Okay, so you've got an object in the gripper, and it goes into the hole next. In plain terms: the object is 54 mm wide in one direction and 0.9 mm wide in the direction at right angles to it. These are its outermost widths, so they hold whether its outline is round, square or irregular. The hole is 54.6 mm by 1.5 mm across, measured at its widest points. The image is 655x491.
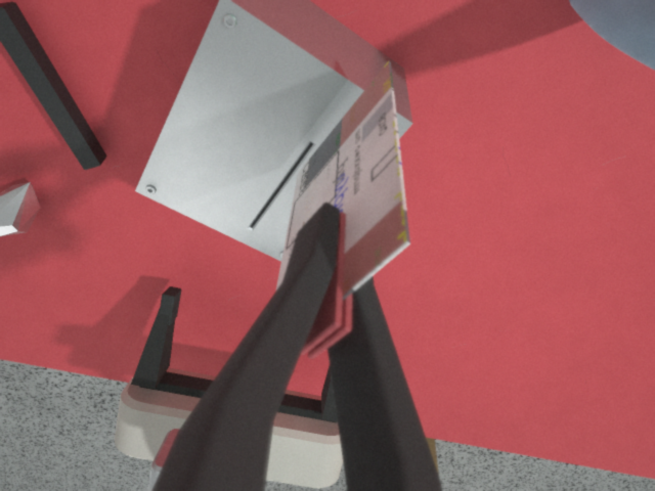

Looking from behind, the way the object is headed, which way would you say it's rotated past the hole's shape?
Clockwise.
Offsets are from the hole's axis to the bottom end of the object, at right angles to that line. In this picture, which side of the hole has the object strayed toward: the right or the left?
It has strayed toward the right.
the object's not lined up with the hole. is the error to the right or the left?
to the right
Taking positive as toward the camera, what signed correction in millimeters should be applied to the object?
-41.3 mm
